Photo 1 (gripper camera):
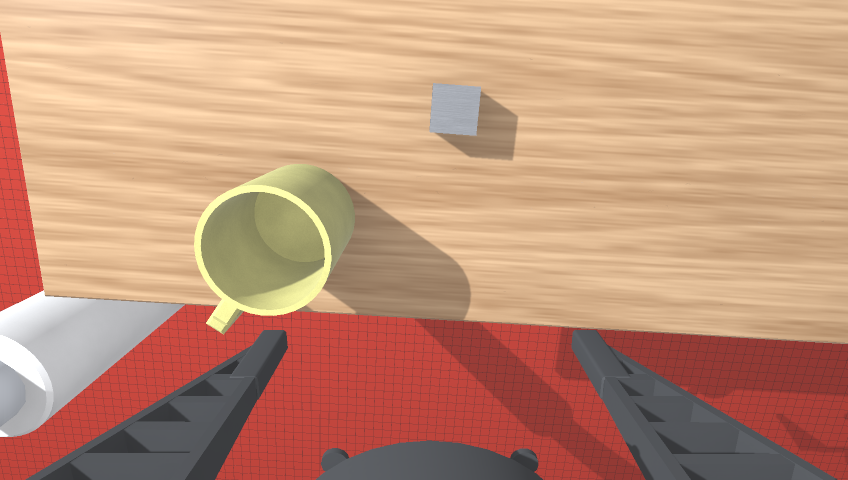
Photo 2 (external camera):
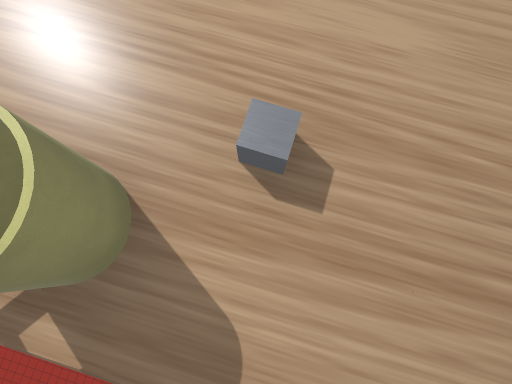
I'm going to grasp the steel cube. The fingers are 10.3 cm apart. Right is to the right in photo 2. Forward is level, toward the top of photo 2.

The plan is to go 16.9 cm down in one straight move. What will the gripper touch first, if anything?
The mug
